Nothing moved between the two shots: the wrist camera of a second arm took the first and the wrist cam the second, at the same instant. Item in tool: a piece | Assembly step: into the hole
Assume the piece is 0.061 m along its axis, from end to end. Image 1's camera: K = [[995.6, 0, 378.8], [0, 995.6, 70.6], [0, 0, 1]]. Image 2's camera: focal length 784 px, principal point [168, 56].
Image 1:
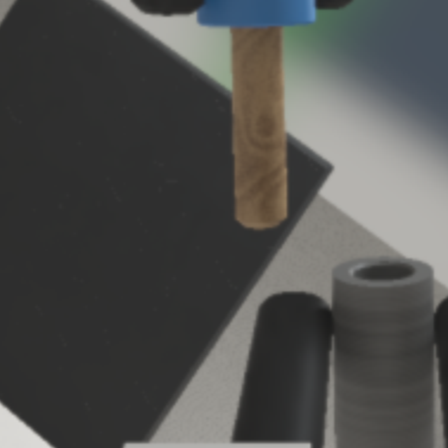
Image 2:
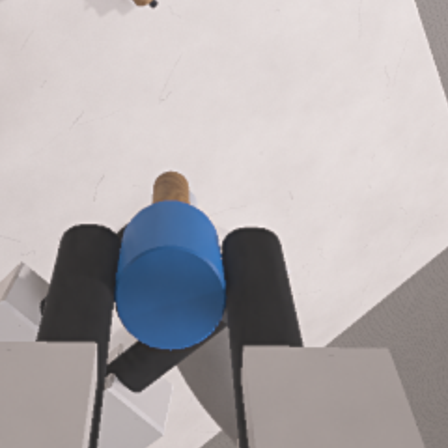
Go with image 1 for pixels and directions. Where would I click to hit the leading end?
[261, 223]

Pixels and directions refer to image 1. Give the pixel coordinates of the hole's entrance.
[382, 270]

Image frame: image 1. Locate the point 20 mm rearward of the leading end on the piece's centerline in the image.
[259, 116]

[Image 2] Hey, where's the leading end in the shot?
[171, 186]

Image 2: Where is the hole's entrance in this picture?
[175, 293]

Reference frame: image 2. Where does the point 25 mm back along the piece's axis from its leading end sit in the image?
[170, 224]

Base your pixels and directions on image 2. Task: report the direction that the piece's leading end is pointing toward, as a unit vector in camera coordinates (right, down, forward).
[0.01, -0.19, 0.98]

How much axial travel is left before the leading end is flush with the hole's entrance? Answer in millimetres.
2.4 mm

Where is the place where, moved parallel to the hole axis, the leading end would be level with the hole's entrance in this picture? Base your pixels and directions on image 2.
[171, 183]

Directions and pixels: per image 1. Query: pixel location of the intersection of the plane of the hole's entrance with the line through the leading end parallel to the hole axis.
[262, 236]

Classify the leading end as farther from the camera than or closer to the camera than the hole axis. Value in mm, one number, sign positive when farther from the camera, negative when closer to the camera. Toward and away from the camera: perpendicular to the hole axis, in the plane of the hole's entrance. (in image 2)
-31.7

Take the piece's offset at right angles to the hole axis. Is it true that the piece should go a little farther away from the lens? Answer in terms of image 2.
Yes

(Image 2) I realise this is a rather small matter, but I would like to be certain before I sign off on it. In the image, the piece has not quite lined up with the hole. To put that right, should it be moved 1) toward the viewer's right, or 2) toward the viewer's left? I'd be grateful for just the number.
1

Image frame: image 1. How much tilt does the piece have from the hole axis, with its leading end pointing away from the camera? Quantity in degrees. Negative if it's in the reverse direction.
0
